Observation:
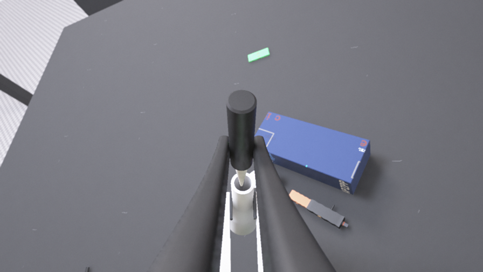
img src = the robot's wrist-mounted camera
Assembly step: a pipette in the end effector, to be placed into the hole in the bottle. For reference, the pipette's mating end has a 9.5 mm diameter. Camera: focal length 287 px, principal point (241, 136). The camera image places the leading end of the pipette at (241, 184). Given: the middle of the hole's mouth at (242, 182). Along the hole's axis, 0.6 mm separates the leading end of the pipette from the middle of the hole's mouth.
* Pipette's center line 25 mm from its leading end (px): (241, 168)
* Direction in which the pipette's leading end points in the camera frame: [0.00, 0.54, 0.84]
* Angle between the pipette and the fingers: 51.6 degrees
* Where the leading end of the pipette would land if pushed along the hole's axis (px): (241, 185)
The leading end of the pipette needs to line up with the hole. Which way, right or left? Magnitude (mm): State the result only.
0.9 mm right
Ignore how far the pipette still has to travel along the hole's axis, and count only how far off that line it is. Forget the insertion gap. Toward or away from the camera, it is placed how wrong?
Too much toward the camera
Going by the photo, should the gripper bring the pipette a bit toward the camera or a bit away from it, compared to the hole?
A bit away from the camera, 1.7 mm.
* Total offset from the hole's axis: 2.0 mm
